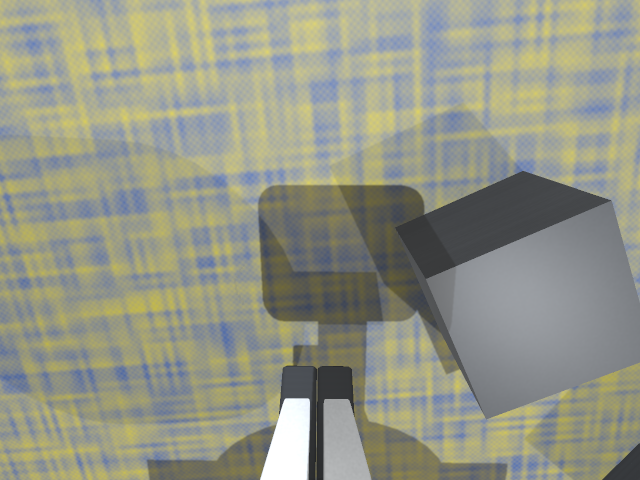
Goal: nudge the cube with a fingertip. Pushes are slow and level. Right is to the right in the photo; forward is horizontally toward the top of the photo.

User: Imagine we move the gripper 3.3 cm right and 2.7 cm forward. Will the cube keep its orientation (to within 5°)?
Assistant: No.

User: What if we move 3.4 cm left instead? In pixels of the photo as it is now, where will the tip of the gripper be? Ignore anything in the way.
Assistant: [191, 375]
